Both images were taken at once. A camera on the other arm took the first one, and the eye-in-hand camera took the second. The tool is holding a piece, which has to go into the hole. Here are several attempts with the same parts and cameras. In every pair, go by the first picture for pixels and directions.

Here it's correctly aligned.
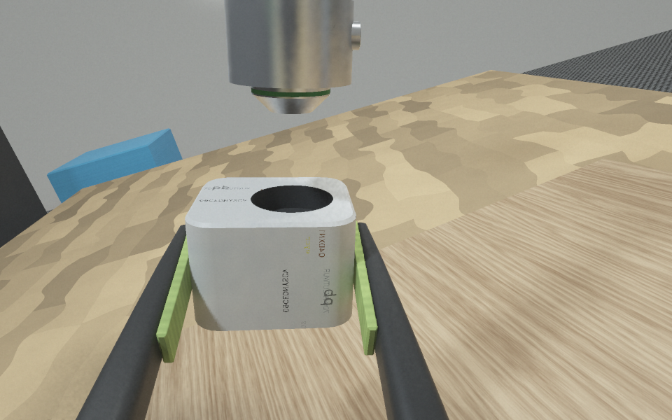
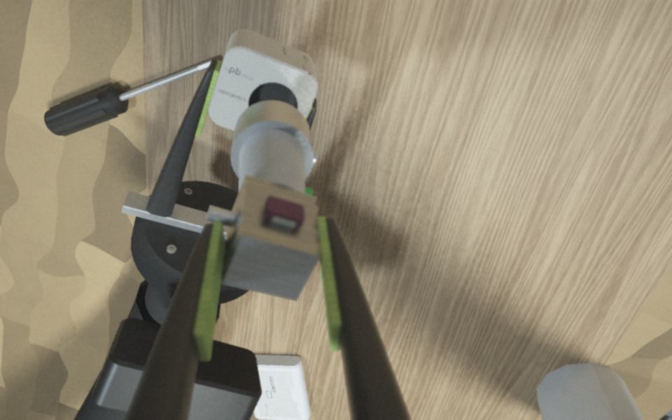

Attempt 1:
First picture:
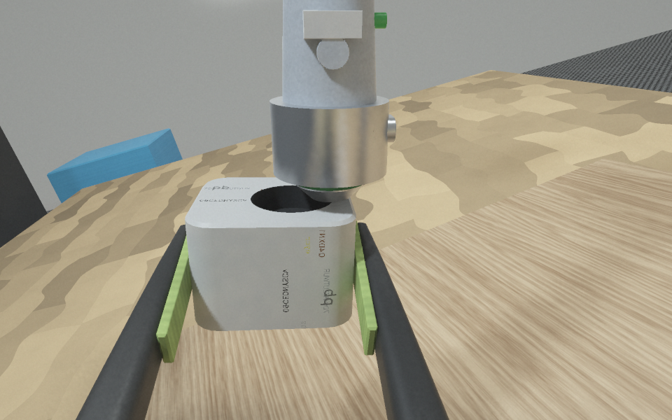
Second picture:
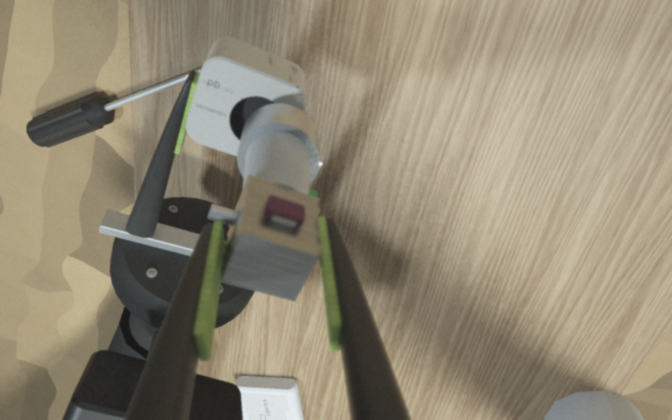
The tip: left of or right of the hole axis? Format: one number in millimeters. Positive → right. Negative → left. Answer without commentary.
+9.7
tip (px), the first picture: x=330, y=195
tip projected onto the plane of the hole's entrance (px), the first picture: x=330, y=197
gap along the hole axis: 0.6 mm

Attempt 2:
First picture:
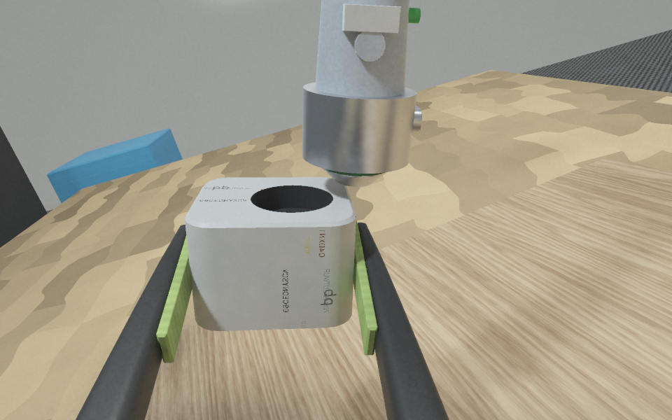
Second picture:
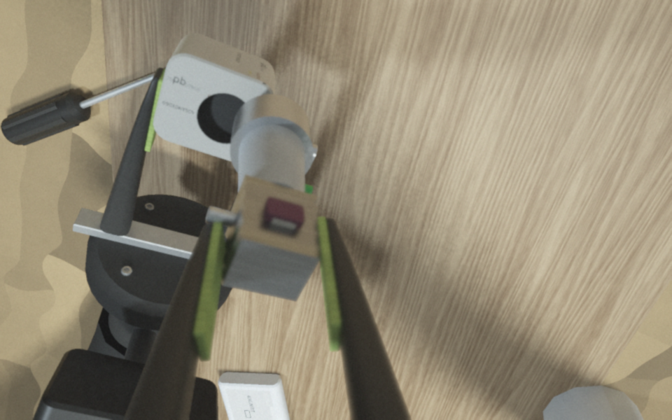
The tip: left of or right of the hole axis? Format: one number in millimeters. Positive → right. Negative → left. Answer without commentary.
+16.1
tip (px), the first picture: x=354, y=180
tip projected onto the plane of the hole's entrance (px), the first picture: x=353, y=189
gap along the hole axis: 2.6 mm

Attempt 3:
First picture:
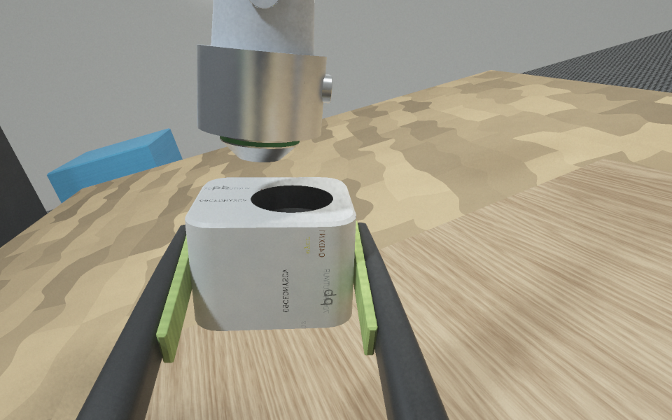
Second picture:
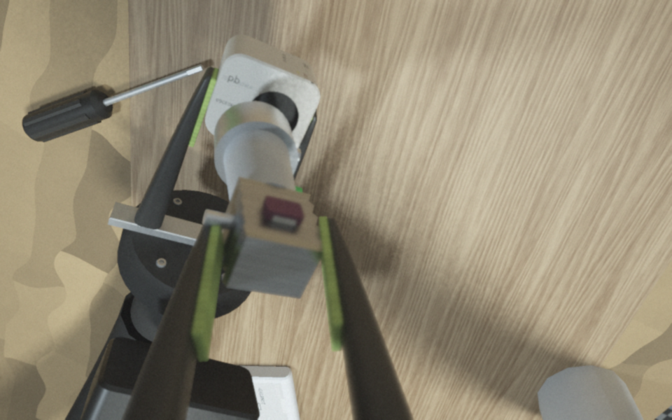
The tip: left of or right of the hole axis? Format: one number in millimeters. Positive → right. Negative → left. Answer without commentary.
-7.7
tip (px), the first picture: x=259, y=157
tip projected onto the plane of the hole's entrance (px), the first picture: x=261, y=202
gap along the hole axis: 11.5 mm
